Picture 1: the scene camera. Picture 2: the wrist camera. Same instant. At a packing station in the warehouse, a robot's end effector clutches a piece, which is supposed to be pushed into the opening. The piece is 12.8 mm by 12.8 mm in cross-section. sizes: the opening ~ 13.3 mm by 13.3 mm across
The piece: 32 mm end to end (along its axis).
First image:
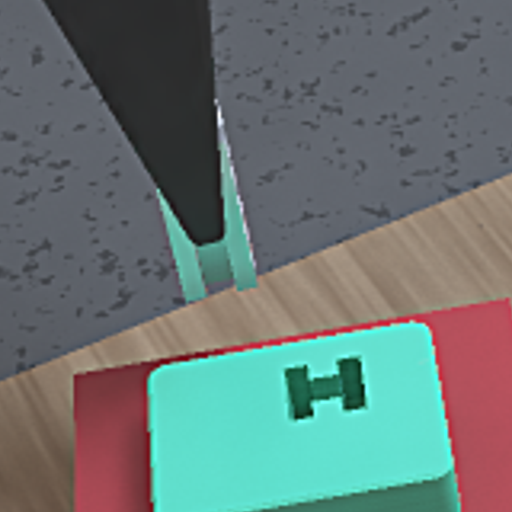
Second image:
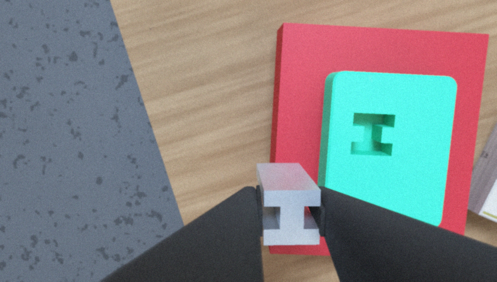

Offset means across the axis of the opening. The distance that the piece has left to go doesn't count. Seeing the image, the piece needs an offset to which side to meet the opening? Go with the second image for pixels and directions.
The right
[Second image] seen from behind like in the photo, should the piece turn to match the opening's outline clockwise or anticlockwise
clockwise
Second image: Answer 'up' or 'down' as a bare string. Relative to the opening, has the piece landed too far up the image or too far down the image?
down
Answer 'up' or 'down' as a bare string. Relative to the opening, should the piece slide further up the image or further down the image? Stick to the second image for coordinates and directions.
up
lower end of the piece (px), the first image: (218, 271)
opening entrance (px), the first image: (325, 388)
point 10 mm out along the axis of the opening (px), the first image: (315, 344)
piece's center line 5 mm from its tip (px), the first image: (213, 250)
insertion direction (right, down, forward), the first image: [0.10, 0.75, 0.66]
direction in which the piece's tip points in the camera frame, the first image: [0.10, 0.75, 0.66]
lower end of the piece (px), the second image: (277, 183)
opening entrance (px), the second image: (372, 134)
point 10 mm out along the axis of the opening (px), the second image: (384, 138)
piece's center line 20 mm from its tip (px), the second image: (285, 202)
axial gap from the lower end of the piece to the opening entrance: 4.9 mm
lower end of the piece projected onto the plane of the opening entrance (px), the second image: (275, 180)
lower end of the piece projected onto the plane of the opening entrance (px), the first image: (223, 292)
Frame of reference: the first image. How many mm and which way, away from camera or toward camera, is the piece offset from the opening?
30.9 mm away from the camera.
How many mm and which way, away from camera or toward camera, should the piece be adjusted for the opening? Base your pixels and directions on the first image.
30.9 mm toward the camera.
